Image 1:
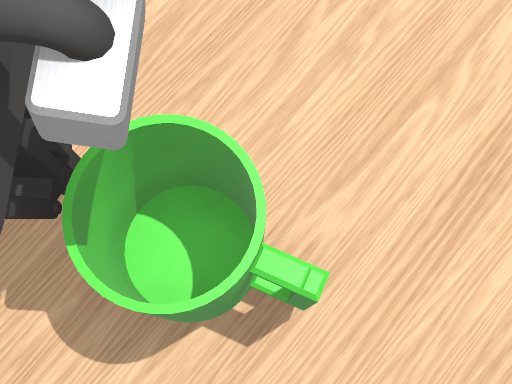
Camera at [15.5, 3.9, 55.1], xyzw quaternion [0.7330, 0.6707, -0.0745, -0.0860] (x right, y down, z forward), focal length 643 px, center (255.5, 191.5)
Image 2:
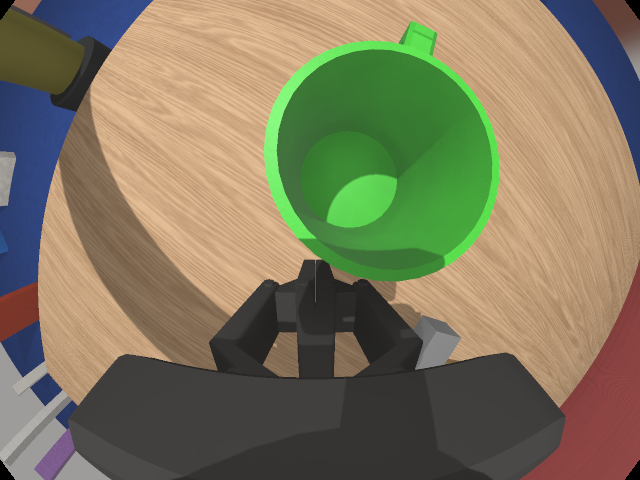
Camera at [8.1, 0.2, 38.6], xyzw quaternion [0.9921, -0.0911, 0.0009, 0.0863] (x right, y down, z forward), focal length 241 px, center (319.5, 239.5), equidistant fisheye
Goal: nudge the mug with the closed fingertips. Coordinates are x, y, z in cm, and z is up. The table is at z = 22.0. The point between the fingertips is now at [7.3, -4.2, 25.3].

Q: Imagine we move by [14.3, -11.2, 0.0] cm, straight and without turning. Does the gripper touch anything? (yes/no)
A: no
